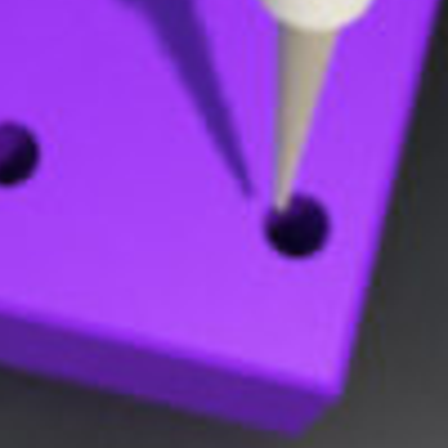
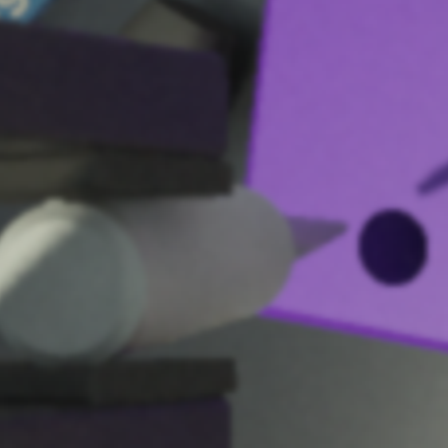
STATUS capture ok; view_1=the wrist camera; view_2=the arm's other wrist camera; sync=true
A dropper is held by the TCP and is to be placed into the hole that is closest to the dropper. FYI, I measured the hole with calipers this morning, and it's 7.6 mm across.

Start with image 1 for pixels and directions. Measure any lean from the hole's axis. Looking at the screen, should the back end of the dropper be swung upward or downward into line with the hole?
downward

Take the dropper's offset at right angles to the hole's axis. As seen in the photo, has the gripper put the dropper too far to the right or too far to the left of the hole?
It has put it too far to the left.

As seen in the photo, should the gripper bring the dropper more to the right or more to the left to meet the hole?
It should bring it more to the right.

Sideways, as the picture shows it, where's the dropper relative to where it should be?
Too far left
